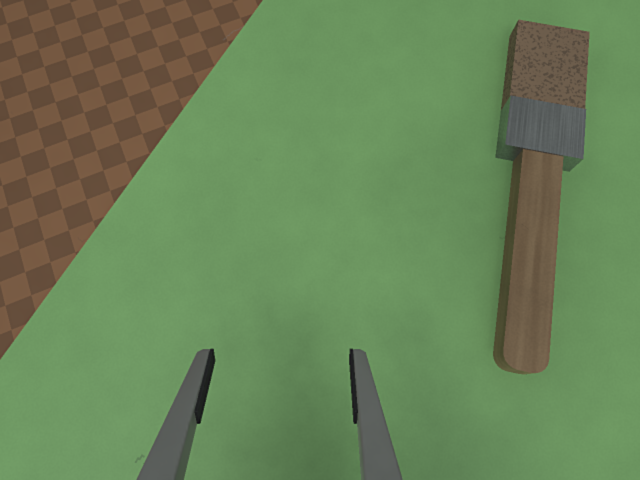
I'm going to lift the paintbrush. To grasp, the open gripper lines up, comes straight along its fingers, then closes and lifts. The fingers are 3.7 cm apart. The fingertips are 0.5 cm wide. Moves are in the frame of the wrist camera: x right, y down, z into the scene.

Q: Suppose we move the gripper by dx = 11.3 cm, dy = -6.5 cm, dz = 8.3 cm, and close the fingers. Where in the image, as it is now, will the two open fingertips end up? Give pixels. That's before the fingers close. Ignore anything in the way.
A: [508, 164] and [592, 165]

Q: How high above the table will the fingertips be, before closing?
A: 1.2 cm

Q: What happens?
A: It's held firmly, and lifts cleanly.

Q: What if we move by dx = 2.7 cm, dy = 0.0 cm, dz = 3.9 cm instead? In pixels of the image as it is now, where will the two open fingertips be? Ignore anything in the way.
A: [314, 328] and [418, 328]

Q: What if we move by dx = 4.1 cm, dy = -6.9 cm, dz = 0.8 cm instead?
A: [362, 109] and [489, 109]
